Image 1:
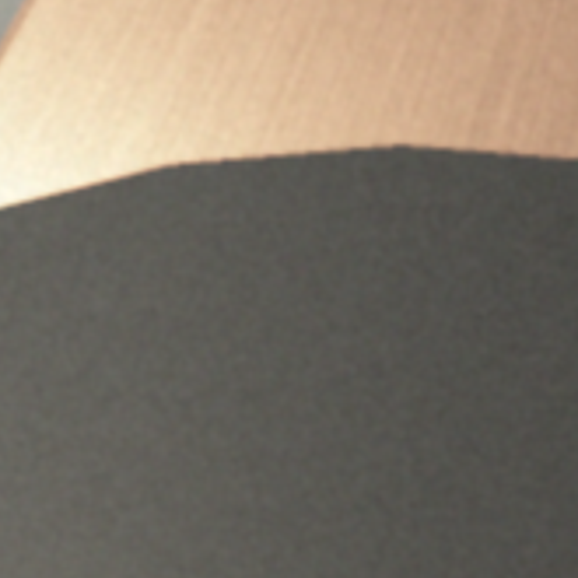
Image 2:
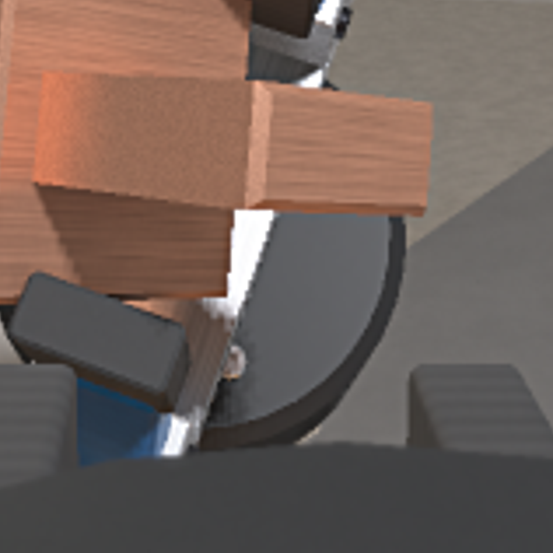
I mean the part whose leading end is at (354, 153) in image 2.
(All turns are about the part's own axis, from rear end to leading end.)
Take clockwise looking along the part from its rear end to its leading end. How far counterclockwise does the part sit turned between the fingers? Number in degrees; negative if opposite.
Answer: -22
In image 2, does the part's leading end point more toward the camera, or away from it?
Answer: toward
